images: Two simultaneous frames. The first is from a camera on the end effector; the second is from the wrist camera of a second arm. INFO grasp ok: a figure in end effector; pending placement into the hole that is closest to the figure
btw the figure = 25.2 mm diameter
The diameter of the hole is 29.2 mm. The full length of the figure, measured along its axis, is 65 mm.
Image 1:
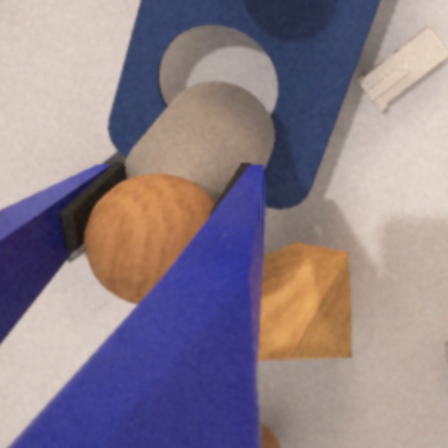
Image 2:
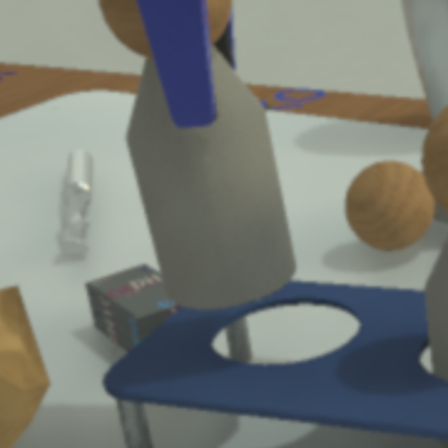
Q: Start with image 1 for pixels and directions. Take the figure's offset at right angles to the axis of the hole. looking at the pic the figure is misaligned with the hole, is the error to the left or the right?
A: to the right
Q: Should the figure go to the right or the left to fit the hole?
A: It should go to the left.
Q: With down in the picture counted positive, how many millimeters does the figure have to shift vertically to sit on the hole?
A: -8.5 mm
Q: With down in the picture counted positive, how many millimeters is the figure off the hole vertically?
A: 8.5 mm
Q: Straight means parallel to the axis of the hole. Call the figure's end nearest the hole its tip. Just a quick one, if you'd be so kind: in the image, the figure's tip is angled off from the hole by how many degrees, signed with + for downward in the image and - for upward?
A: -3°
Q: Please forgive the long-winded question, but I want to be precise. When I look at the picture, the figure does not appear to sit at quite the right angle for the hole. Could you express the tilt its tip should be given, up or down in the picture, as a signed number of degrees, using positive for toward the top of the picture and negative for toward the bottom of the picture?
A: -3°
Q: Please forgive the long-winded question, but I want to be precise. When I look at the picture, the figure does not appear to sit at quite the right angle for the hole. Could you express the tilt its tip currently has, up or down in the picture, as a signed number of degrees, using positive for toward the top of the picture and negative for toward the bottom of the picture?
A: +3°
